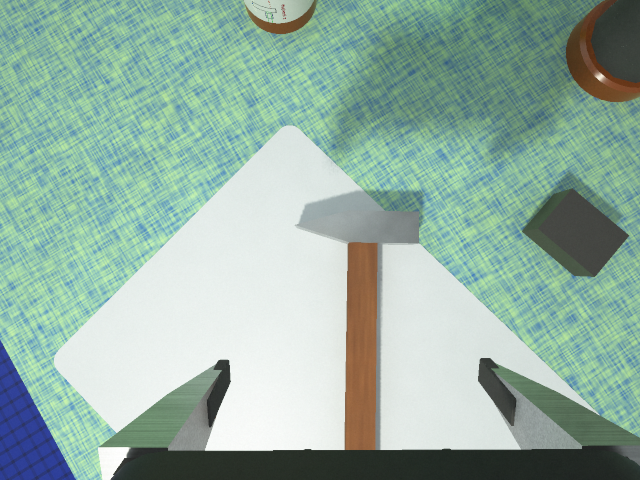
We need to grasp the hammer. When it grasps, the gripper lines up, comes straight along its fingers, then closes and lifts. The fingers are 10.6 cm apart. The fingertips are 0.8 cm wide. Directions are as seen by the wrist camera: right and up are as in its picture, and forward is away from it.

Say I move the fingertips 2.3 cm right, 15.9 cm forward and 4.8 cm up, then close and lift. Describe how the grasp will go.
It's held firmly, and lifts cleanly.

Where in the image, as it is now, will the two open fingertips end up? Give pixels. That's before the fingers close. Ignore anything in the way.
[302, 249] and [424, 248]

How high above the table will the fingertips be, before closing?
0.7 cm
